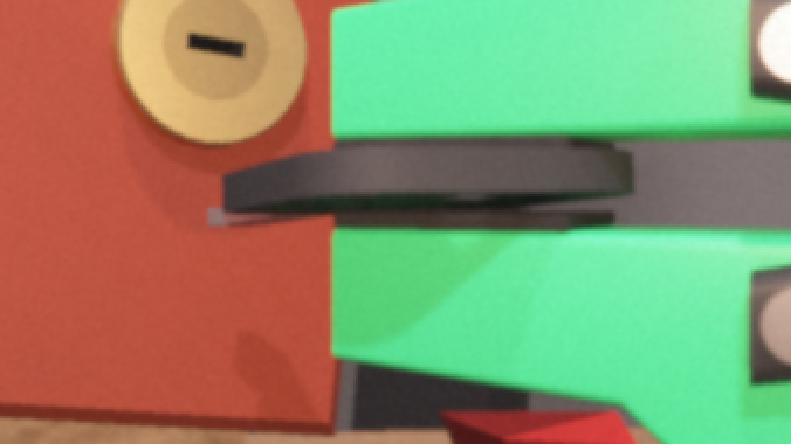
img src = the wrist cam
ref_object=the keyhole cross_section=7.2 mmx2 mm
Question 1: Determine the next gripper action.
Twist the held key 7.6° clockwise, as seen from its tail end. Shift the held key 18.8 mm toward the top of the picture and 9.0 mm further from the camera. Then slide it straight in.
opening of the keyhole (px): (216, 45)
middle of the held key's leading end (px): (226, 218)
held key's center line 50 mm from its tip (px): (454, 178)
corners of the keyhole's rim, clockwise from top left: (188, 31), (245, 42), (244, 59), (186, 48)
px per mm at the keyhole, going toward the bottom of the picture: 8.6
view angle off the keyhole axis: 20.9°
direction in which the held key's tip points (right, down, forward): [-0.39, 0.08, 0.92]
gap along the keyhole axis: 10.9 mm
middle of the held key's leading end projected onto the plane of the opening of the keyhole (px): (195, 221)
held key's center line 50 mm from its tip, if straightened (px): (461, 195)
